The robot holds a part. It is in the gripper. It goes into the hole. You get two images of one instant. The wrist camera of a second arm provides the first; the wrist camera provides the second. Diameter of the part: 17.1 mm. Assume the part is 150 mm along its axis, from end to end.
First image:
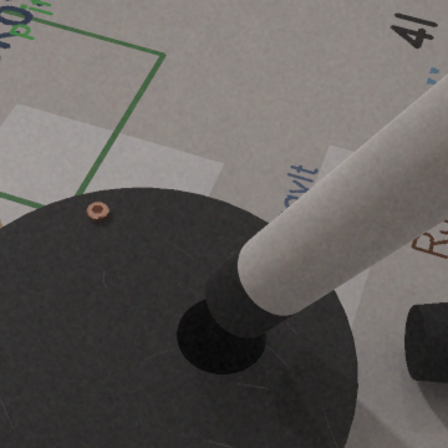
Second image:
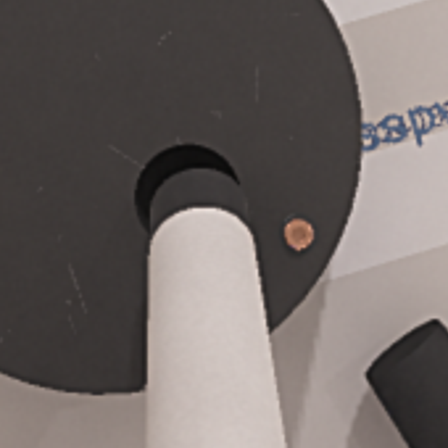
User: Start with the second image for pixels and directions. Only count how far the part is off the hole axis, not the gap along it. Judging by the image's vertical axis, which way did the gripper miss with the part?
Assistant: Down
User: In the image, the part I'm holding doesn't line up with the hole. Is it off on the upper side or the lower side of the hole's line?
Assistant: lower
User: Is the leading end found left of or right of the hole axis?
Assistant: Right
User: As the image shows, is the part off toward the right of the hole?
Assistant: Yes
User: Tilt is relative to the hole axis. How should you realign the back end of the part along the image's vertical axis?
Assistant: Tilt it up
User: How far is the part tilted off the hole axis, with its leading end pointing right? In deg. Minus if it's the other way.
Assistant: -7
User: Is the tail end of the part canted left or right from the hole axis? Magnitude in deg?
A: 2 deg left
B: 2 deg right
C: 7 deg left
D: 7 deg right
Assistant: D
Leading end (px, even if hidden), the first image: (239, 301)
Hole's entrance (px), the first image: (222, 334)
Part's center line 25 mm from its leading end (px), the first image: (303, 254)
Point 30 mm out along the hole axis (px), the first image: (227, 253)
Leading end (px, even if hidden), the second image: (199, 208)
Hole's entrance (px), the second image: (187, 197)
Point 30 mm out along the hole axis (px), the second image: (166, 204)
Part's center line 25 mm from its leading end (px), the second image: (204, 287)
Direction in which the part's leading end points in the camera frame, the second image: [-0.14, -0.39, 0.91]
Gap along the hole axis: 11 mm
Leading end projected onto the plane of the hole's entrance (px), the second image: (205, 206)
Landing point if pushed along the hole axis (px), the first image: (236, 328)
